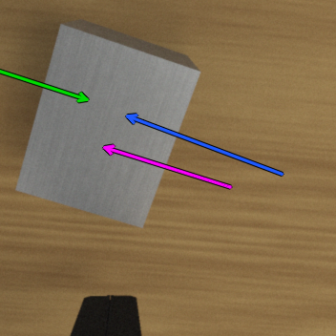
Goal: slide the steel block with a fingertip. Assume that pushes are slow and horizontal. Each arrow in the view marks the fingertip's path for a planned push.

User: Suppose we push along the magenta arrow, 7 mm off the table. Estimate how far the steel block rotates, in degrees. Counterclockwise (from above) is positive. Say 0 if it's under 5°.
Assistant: -41
